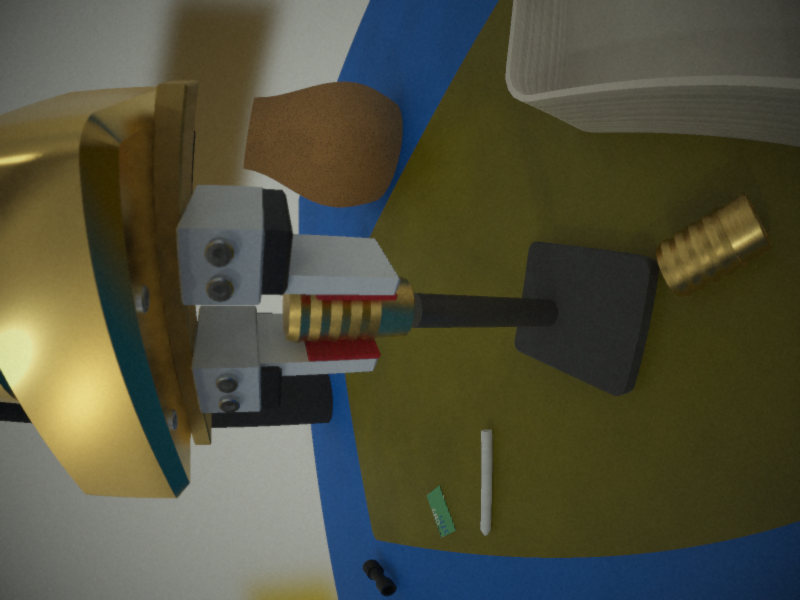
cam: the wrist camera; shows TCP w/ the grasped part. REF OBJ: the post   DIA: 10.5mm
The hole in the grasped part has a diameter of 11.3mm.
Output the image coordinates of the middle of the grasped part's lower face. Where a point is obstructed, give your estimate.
(402, 307)
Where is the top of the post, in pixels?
(413, 310)
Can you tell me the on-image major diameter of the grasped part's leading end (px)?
59 px
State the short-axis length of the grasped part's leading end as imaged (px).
24 px
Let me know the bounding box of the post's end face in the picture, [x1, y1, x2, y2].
[406, 293, 422, 327]
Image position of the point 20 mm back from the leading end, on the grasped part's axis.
(331, 307)
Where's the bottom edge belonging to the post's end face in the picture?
(413, 327)
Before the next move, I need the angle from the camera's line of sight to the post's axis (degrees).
63.0°
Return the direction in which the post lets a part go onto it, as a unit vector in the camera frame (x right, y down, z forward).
[0.91, 0.02, 0.42]
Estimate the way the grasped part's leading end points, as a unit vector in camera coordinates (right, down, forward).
[0.91, 0.00, 0.41]
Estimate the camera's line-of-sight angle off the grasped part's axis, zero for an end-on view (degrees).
65.7°
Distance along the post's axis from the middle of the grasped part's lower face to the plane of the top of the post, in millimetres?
7 mm
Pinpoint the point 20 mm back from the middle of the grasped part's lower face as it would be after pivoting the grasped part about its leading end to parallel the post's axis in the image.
(331, 305)
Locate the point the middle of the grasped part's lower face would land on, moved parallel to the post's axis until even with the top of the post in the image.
(424, 307)
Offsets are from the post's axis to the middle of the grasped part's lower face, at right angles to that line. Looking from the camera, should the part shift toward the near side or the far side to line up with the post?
Far side
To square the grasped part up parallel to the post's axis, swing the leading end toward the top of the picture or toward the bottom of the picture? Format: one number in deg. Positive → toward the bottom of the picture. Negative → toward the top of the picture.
+1.3
